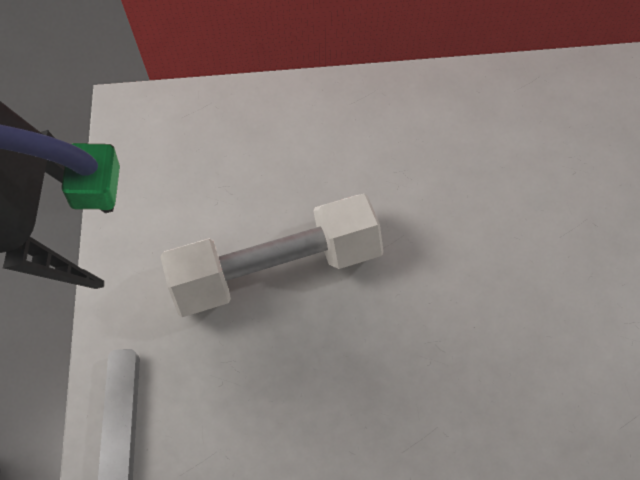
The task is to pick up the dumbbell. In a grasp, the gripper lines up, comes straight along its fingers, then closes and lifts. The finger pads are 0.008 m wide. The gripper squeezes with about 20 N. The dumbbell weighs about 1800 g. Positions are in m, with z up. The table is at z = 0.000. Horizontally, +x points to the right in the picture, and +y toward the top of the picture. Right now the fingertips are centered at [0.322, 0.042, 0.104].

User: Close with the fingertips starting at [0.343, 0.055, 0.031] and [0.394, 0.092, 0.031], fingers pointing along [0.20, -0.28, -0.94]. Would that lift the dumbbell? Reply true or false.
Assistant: false
